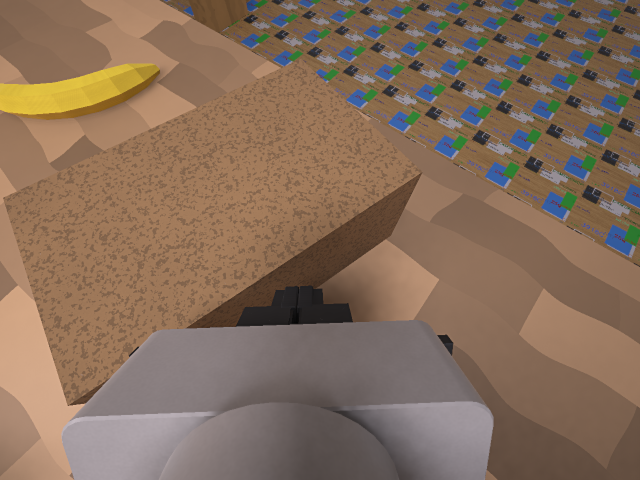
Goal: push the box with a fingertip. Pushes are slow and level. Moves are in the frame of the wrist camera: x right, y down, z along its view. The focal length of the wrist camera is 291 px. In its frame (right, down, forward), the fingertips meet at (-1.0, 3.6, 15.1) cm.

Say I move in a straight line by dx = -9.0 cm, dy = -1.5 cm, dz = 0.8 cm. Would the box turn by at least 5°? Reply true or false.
true

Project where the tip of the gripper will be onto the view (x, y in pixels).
(135, 277)

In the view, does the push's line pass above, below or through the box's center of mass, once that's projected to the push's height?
Below it
